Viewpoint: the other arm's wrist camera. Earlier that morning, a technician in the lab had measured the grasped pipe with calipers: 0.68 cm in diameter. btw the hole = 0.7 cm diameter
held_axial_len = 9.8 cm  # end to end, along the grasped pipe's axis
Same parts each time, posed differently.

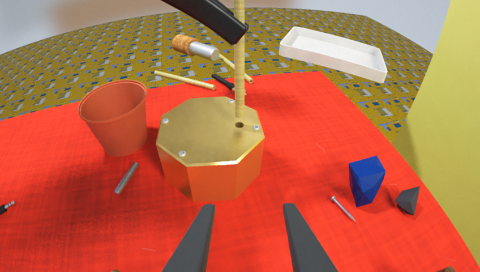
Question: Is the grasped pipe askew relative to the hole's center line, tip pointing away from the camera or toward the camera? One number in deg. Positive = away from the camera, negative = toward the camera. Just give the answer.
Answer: -12
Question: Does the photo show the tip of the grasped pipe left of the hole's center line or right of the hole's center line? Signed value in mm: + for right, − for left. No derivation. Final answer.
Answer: 0.0
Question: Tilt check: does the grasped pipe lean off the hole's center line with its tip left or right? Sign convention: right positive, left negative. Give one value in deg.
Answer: 3
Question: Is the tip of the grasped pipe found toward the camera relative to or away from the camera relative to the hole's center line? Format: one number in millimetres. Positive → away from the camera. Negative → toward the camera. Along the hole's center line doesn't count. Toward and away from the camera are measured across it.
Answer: -0.1
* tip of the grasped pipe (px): (239, 116)
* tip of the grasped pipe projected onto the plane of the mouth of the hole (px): (239, 125)
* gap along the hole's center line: 8.4 mm

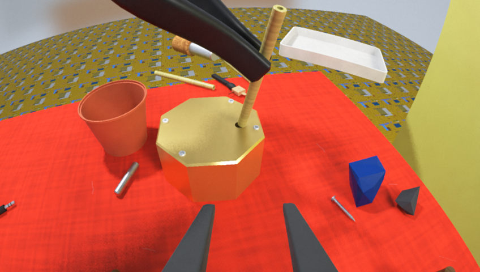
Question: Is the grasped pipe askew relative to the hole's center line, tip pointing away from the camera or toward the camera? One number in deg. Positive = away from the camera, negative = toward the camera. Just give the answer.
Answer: 16
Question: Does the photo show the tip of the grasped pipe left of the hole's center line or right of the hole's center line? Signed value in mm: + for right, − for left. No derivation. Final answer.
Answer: 2.0
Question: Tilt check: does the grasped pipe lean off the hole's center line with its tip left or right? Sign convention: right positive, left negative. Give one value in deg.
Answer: -9
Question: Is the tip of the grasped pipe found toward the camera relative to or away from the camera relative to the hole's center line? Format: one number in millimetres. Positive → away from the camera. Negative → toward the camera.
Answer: 0.5
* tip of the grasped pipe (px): (242, 123)
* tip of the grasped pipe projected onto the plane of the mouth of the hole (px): (241, 124)
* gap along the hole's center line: 1.2 mm

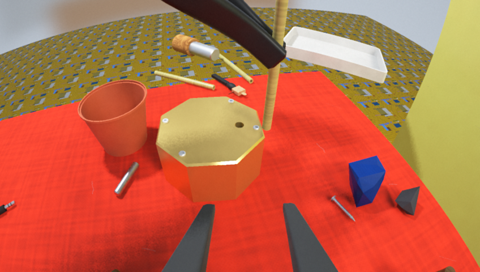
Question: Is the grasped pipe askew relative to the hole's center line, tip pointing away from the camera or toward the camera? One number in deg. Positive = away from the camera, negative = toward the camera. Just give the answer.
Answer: 3
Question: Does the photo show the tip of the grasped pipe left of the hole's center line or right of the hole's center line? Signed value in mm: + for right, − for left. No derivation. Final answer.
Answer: 20.6
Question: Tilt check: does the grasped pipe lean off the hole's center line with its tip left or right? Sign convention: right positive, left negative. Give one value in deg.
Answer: 0
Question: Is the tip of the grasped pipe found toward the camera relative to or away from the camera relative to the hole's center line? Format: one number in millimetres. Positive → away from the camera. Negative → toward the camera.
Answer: -1.5
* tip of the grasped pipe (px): (266, 127)
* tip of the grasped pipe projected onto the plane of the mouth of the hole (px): (266, 128)
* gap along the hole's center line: 1.2 mm

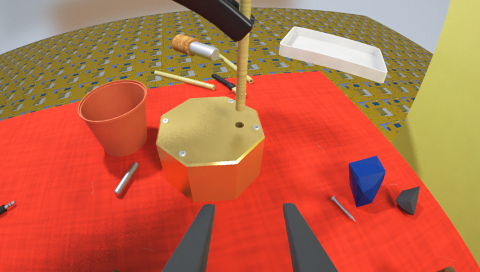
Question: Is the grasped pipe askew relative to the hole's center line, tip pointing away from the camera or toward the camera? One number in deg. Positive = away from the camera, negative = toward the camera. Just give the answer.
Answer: 0
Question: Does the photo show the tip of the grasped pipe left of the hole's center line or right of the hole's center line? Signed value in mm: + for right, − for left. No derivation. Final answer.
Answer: 0.0
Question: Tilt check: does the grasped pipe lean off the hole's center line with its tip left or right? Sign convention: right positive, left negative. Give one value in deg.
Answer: 0
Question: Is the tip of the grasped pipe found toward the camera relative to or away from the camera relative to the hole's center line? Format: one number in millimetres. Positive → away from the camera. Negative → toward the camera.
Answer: 0.0
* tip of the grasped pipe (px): (240, 109)
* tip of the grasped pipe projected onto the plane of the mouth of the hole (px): (239, 124)
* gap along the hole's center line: 14.8 mm

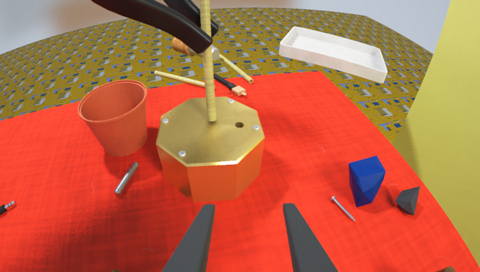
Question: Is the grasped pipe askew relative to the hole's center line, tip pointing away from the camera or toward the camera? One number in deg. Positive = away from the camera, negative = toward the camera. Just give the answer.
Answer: -17
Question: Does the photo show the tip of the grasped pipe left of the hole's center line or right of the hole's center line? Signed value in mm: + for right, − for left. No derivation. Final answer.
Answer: -21.0
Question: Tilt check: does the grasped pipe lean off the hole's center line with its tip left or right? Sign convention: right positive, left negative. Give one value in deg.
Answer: 3
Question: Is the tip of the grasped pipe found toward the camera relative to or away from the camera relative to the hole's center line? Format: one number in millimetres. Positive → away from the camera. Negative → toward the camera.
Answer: 5.1
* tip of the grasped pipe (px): (212, 119)
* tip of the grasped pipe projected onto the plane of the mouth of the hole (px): (212, 120)
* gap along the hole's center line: 1.2 mm

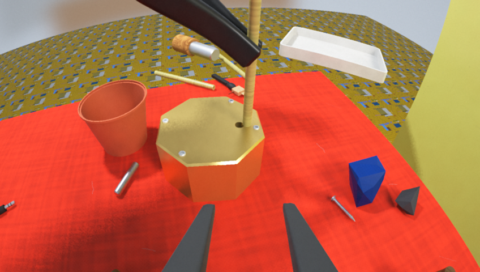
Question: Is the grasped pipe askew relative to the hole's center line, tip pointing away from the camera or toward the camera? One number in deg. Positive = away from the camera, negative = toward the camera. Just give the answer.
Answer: 5
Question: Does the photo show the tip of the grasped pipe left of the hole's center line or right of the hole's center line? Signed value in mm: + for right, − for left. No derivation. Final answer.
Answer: 5.7
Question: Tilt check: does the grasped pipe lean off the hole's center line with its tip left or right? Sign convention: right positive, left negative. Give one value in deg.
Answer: 0
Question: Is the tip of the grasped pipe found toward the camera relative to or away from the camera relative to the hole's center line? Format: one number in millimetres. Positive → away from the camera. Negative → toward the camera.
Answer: 1.4
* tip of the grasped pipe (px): (246, 123)
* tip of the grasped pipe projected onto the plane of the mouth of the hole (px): (246, 124)
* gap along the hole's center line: 0.5 mm

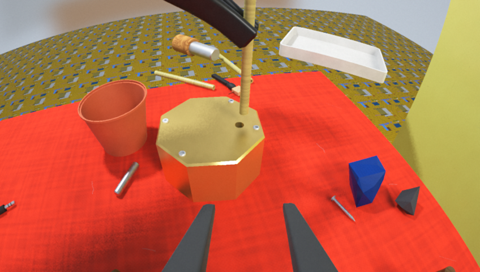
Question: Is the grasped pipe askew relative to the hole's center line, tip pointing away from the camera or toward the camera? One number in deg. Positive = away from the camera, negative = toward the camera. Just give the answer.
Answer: 0
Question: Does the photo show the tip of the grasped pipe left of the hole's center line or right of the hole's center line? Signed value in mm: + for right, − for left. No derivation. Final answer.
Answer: 2.8
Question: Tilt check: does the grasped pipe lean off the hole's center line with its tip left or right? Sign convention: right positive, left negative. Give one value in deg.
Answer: 0
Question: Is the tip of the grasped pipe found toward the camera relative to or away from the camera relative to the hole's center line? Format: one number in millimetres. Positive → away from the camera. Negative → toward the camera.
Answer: 2.5
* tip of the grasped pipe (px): (243, 112)
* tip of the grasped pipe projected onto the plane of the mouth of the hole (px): (243, 123)
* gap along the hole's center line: 9.9 mm

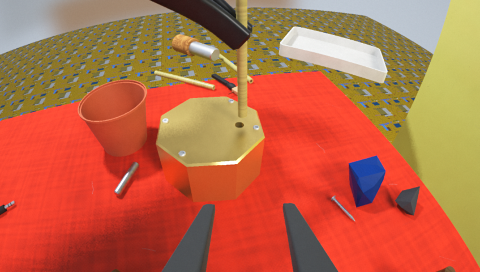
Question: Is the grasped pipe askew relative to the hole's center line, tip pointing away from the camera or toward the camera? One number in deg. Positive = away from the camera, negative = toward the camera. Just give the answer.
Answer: -1
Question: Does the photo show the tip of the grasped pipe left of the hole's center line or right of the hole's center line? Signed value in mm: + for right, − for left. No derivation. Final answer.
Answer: 2.0
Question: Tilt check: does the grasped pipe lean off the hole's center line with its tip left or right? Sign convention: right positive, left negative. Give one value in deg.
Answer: 3
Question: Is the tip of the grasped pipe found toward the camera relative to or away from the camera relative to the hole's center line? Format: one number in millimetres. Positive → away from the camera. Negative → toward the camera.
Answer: 0.7
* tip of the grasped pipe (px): (242, 115)
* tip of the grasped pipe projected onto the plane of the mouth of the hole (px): (242, 124)
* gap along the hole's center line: 8.7 mm
